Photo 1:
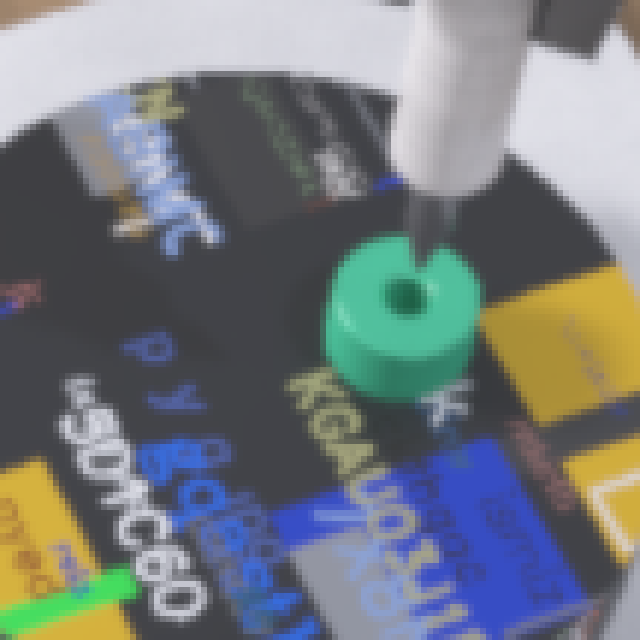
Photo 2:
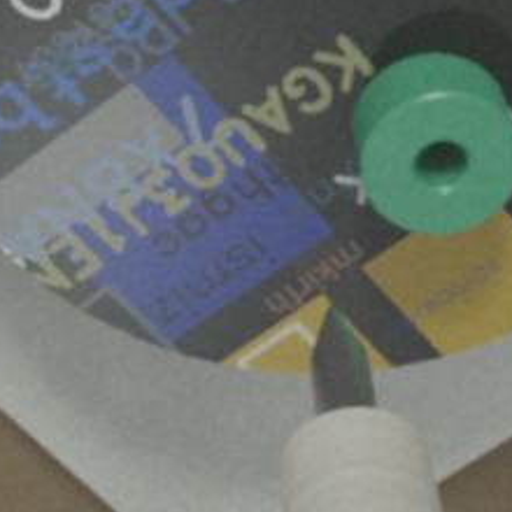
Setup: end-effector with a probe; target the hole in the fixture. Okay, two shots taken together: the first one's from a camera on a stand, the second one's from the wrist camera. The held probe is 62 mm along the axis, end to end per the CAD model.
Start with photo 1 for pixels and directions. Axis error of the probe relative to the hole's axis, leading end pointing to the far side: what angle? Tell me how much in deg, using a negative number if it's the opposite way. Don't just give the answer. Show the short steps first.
If it were straight, the probe would be seen about 37° from end-on
It's seen about 37° from end-on
Its tail end leans 37 - 37 = 0°
So: 0
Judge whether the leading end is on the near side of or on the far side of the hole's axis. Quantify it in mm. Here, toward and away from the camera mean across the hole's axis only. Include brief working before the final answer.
Photo 1: leading end at (418, 268), hole at (408, 295)
Photo 2: leading end at (331, 308), hole at (442, 166)
Let g be the gap along the axis, d the offset away from photo 1's camera, and s the offset to the right in photo 1
s ≈ 0.4 mm
In photo 1 it looks 3.0 mm out along the axis: 0.59 g + 0.81 d = 3.0
In photo 2 it looks -12.9 mm across the axis (right is positive): 0.96 d - 0.28 s = -12.9
Solving: g = 23.4 mm, d = -13.3 mm
So: near side, 13.3 mm
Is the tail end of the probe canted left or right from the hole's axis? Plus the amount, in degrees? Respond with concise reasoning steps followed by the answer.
Leading end at (418, 268)
30 mm back along its center line: (459, 93)
If it were straight, that would be at (459, 93)
The difference has a component of 0.0 px left
At about 10.04 px/mm, that's 0.0 / 10.04 = 0.0 mm
Its tail end leans asin(0.0 / 30) = 0° that way
So: 0°
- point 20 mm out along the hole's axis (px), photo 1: (432, 188)
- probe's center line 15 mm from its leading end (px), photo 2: (347, 420)
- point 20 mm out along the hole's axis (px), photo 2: (476, 278)
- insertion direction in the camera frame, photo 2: [-0.04, -0.44, 0.90]
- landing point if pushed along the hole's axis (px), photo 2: (312, 175)
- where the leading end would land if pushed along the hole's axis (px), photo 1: (389, 389)
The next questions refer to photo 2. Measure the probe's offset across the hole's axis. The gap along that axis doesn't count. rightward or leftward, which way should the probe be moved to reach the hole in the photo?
rightward
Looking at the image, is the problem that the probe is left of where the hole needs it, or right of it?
It's left of it.
